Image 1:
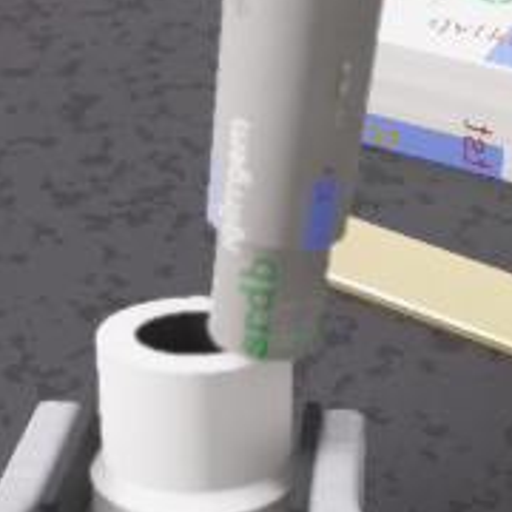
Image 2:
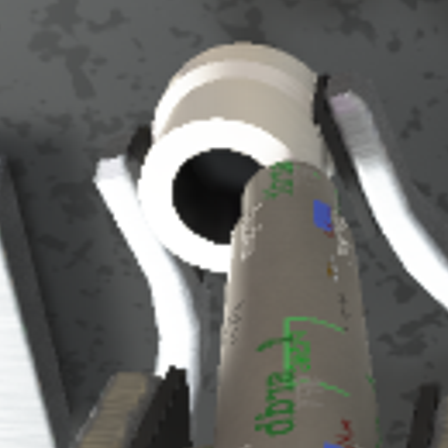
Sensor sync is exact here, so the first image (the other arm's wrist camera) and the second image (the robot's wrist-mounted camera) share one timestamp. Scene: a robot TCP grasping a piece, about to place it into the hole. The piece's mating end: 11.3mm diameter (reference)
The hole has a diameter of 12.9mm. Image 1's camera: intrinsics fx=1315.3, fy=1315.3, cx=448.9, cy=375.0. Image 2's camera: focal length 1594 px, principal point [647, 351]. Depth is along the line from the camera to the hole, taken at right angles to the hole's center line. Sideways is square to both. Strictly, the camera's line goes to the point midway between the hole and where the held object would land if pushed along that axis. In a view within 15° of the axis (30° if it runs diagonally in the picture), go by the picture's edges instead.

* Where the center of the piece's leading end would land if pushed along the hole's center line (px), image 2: [292, 199]
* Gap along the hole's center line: 0.8 mm
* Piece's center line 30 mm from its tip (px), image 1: [298, 51]
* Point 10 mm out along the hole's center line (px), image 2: [212, 234]

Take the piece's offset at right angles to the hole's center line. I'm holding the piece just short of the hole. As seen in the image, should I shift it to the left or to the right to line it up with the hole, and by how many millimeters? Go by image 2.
To the left, 7.4 mm

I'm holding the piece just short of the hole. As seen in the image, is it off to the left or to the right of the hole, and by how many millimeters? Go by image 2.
To the right, 7.4 mm
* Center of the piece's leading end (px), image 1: [263, 337]
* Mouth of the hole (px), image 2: [225, 197]
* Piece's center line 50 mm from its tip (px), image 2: [297, 431]

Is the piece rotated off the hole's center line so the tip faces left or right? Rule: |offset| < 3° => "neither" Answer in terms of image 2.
Left

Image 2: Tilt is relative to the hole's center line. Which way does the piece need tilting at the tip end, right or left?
Right
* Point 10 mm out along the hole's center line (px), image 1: [192, 242]
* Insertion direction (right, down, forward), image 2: [-0.07, -0.50, 0.86]
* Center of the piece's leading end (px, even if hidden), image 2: [291, 202]
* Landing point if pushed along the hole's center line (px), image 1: [263, 344]
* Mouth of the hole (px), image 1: [195, 332]
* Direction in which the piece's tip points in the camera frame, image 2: [-0.20, -0.51, 0.84]

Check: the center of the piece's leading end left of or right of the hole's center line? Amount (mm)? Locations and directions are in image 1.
Right, 7.0 mm

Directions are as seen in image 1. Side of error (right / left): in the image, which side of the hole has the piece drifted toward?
Right

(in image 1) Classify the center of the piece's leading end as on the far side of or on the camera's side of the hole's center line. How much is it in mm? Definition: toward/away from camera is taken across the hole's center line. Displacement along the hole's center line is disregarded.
Camera's side, 3.5 mm

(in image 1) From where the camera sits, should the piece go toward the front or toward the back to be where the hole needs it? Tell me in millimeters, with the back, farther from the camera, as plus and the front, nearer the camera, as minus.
+3.5 mm
